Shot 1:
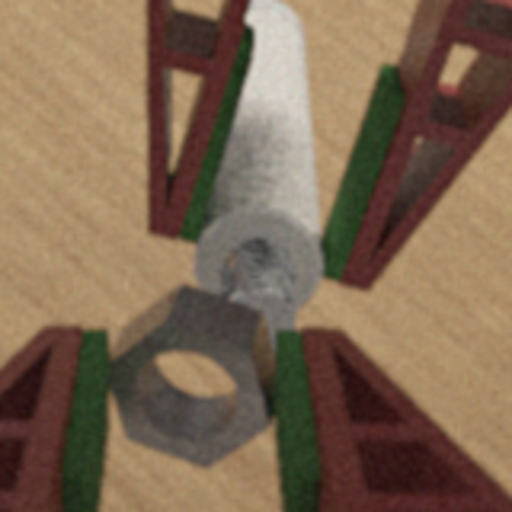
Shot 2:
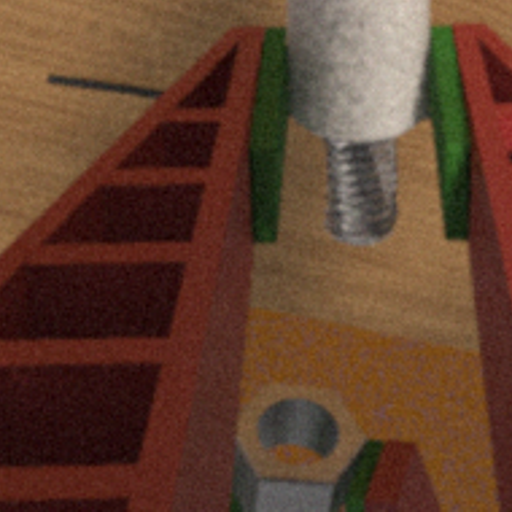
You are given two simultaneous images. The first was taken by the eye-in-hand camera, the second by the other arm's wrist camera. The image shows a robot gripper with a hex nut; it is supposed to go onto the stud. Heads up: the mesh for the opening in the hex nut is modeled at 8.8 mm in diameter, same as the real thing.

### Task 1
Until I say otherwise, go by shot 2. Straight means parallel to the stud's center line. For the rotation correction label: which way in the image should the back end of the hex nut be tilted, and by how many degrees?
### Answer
Right, 8°

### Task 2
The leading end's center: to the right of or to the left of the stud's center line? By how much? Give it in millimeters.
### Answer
Left, 7.0 mm

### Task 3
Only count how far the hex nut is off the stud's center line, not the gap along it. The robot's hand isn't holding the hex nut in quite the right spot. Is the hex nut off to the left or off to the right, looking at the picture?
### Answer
It's off to the left.

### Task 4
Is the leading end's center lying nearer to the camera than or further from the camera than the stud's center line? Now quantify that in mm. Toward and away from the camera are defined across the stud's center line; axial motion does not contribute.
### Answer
Nearer, 6.2 mm

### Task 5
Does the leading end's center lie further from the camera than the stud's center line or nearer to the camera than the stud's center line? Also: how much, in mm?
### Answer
Nearer, 6.2 mm

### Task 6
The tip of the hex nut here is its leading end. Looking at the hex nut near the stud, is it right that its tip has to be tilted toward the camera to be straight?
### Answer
No

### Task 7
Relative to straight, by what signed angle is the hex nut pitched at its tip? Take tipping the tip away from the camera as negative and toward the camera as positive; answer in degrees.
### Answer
+7°
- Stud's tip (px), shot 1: (257, 325)
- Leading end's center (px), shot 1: (203, 353)
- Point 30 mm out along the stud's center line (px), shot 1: (257, 494)
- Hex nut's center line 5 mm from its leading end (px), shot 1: (190, 385)
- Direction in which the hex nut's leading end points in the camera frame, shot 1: [0.20, -0.42, 0.88]
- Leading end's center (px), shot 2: (298, 430)
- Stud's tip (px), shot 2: (361, 225)
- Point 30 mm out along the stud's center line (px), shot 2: (363, 459)
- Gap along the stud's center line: 20.5 mm
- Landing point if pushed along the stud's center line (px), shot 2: (293, 261)
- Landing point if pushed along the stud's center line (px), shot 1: (209, 253)
